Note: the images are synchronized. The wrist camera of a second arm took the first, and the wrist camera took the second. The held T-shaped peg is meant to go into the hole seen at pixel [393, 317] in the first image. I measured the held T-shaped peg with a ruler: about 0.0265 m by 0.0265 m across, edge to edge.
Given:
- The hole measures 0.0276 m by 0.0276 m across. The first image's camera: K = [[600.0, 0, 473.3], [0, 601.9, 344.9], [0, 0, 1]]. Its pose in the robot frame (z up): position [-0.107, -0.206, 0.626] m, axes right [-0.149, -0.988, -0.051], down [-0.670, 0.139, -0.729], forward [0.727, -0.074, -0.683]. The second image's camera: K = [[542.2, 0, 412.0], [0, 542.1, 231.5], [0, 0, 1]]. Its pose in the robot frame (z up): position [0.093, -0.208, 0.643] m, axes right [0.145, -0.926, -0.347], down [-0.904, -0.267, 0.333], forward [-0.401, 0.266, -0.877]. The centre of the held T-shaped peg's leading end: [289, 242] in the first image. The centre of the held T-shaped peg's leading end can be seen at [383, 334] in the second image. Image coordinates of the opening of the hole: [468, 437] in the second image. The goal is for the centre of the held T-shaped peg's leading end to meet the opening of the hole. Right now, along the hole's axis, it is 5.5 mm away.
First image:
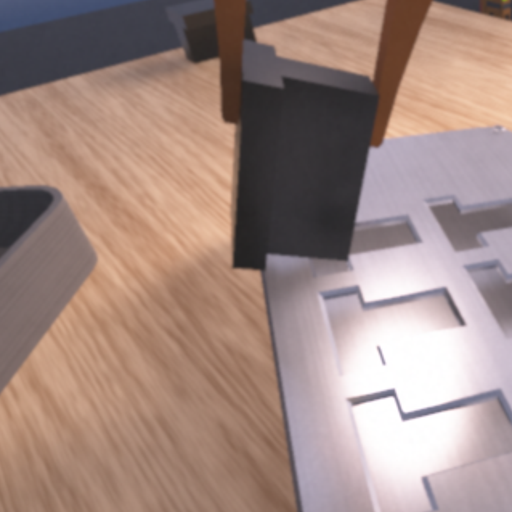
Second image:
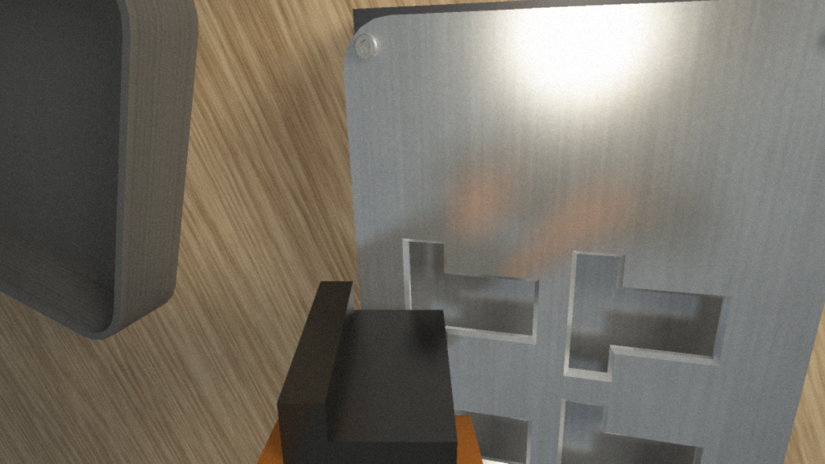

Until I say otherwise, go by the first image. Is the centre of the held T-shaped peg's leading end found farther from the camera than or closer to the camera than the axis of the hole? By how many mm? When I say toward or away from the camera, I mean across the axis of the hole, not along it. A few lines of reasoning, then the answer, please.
The first image: tip at [289, 242], hole at [393, 317]
The second image: tip at [383, 334], hole at [468, 437]
Let g be the gap along the axis, d the offset away from the first image's camera, and s the offset to the right in the first image
s ≈ -20.7 mm
In the first image it looks 20.2 mm out along the axis: 0.78 g + 0.62 d + 0.06 s = 20.2
In the second image it looks -14.8 mm out along the axis: 0.67 g - 0.74 d - 0.09 s = -14.8
Solving: g = 5.6 mm, d = 27.6 mm
Answer: 27.6 mm farther

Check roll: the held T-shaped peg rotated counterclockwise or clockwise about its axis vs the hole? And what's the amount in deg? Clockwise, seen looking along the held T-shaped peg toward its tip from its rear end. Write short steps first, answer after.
Across its tip, its midline runs from [231, 237] to [344, 247]
Matched to the hole, that would run from [231, 238] to [344, 246]
So it's rolled about 2° clockwise
Answer: 2° clockwise

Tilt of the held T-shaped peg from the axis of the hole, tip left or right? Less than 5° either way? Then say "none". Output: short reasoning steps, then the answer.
Tip at [289, 242]
30 mm back along its center line: [304, 121]
If it were straight, that would be at [263, 119]
The difference has a component of 40.5 px right
At about 4.87 px/mm, that's 40.5 / 4.87 = 8.3 mm
Its rear end leans asin(8.3 / 30) = 16° that way, so its tip points left
Answer: Left
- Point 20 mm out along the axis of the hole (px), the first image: [386, 240]
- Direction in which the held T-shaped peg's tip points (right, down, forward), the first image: [-0.28, 0.77, 0.58]
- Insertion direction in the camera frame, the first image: [-0.02, 0.75, 0.67]
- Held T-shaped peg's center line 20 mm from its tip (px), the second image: [378, 391]
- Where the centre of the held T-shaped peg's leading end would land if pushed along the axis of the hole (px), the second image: [391, 322]
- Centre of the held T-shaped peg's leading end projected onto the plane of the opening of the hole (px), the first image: [294, 261]
